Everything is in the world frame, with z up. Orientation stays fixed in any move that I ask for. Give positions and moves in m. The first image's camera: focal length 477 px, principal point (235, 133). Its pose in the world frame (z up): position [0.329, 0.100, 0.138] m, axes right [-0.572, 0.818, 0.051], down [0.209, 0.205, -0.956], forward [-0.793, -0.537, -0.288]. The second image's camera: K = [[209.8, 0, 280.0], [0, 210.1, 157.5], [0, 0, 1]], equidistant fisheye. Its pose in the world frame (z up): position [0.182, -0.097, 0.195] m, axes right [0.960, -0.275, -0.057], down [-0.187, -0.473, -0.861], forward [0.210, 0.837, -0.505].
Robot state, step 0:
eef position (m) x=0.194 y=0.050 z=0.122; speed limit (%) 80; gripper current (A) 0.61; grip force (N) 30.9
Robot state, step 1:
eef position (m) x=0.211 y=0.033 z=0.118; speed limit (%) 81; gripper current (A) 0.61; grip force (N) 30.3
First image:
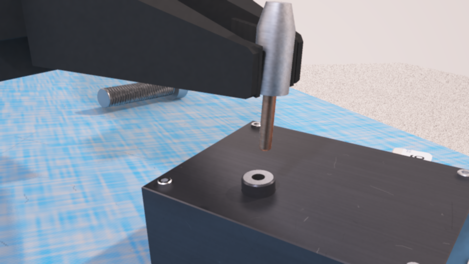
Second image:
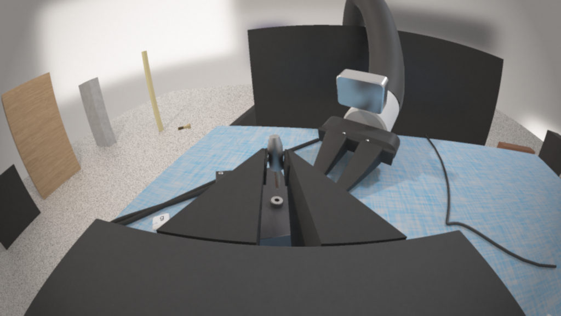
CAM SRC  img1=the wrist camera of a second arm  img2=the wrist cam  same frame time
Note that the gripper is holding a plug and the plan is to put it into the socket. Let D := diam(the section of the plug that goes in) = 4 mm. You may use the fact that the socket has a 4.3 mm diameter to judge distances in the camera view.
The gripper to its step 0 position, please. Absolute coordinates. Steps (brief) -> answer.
Now at x=0.211 y=0.033 z=0.118
Move by x=-0.017 y=0.017 z=0.004
x: 0.211 - 0.017 = 0.194
y: 0.033 + 0.017 = 0.050
z: 0.118 + 0.004 = 0.122
Final answer: x=0.194 y=0.050 z=0.122
